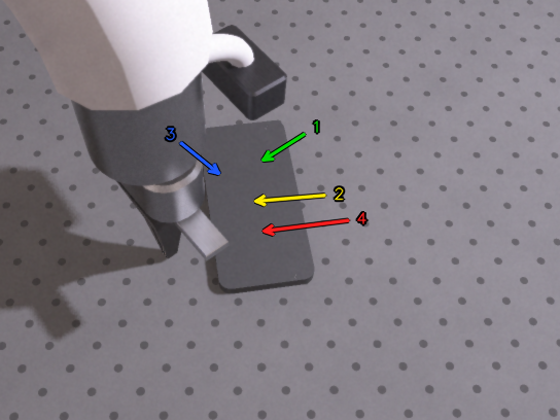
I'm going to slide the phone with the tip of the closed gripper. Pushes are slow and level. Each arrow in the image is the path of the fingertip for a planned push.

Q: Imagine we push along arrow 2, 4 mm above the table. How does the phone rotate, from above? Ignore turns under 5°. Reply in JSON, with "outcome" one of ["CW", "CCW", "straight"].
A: {"outcome": "straight"}
